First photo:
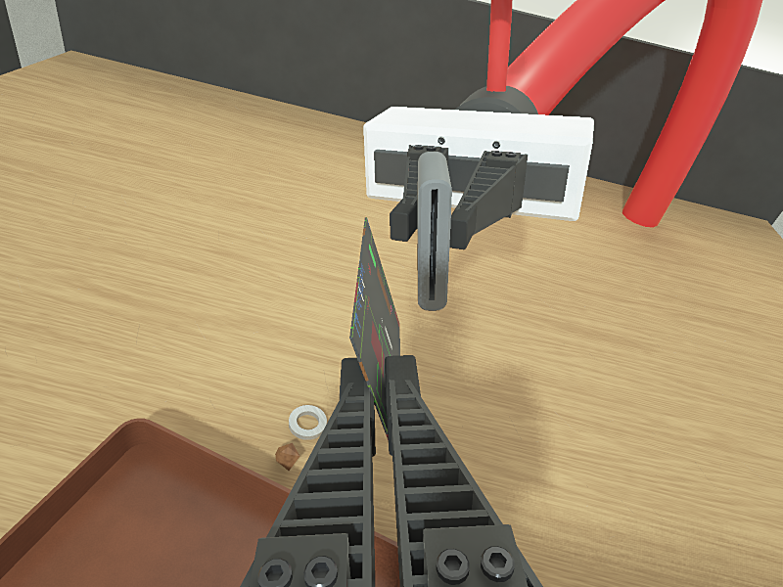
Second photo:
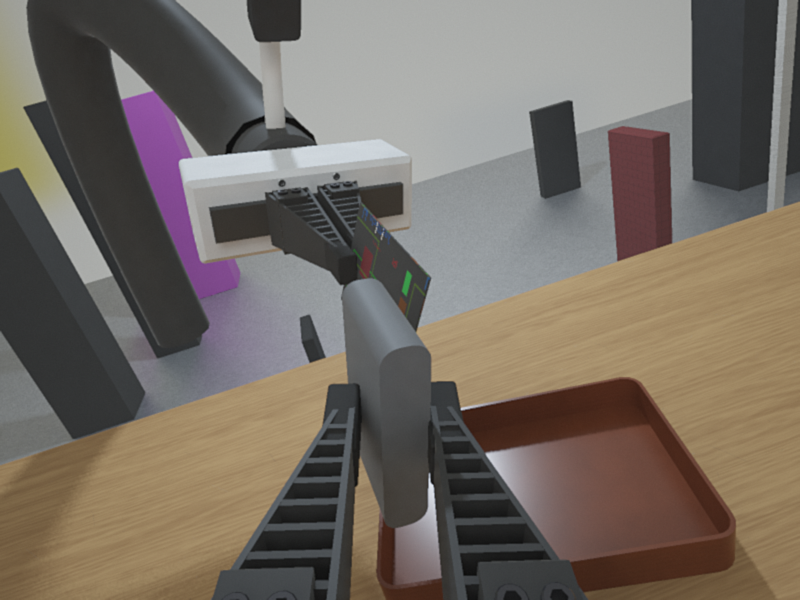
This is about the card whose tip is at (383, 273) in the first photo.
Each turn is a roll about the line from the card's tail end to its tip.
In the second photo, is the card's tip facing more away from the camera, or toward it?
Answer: toward

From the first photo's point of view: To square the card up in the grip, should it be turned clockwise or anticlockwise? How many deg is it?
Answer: 14° clockwise
